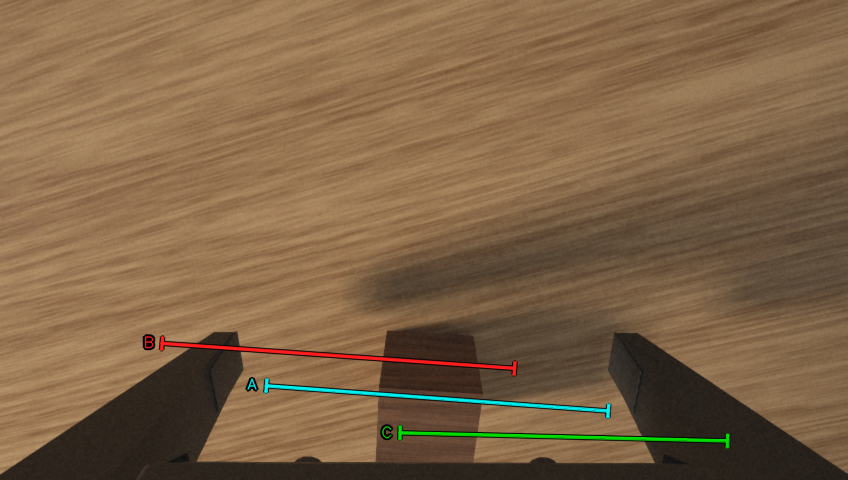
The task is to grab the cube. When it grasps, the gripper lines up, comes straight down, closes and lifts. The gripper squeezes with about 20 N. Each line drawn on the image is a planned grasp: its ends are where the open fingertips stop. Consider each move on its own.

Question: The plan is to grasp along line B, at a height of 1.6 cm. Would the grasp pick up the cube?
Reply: No

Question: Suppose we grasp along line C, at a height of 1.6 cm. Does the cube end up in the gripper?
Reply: No
